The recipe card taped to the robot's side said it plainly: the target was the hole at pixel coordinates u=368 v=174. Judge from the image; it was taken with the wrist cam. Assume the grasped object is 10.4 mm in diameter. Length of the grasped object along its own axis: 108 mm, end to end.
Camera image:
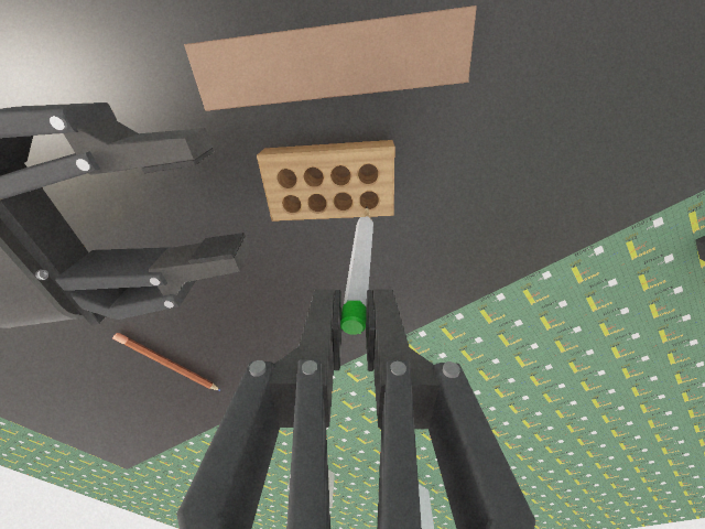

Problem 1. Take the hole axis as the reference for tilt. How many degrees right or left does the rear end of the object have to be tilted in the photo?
3° right.
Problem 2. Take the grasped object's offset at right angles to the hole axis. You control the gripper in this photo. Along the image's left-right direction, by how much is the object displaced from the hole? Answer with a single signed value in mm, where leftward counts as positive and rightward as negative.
+1.3 mm
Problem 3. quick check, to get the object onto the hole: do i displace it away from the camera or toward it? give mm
toward the camera, 13.7 mm
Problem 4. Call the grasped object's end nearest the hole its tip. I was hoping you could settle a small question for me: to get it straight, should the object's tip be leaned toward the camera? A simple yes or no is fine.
No
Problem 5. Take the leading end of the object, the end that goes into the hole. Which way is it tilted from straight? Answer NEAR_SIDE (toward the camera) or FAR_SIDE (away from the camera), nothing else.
NEAR_SIDE
